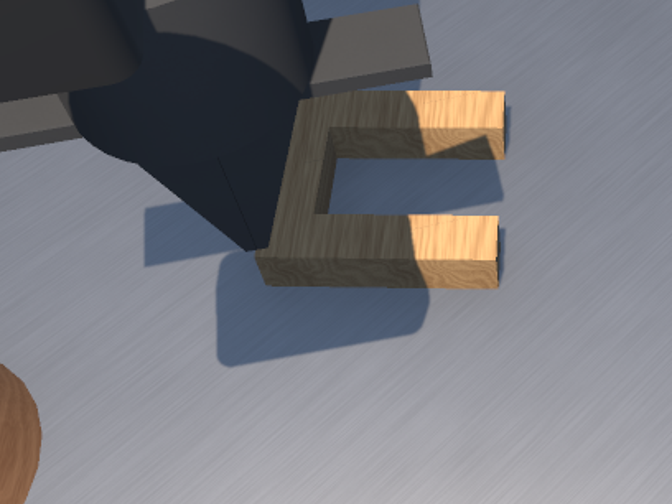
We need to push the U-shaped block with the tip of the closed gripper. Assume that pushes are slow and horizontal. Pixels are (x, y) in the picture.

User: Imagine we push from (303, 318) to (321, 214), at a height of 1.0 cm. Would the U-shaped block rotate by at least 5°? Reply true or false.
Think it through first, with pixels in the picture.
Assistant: In the picture, it goes mostly up.
The center of mass is at (372, 185).
The push's line passes left of the center of mass.
Pushing up, left of the center of mass, turns it clockwise.
Answer: true
